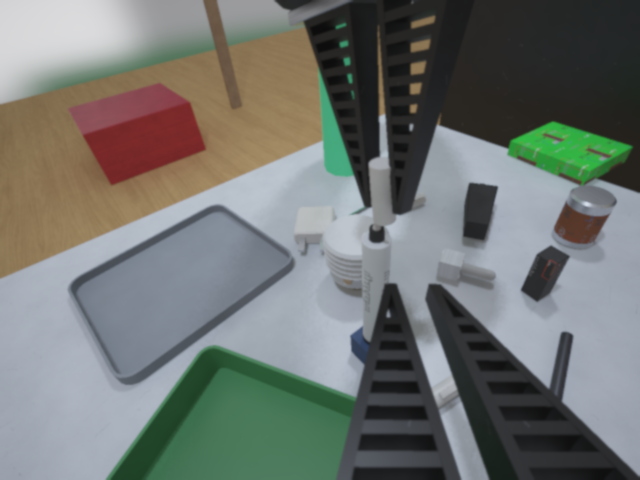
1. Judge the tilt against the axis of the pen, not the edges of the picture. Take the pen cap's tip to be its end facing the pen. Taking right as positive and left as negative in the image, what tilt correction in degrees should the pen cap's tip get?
-3.8°
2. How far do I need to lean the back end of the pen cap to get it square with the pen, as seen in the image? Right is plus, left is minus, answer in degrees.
3.8°
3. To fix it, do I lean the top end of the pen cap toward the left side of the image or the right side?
Right side
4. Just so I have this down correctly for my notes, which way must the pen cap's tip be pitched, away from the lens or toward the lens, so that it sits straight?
Away
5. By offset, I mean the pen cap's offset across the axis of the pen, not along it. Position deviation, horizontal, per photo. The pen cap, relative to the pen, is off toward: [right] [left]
Right
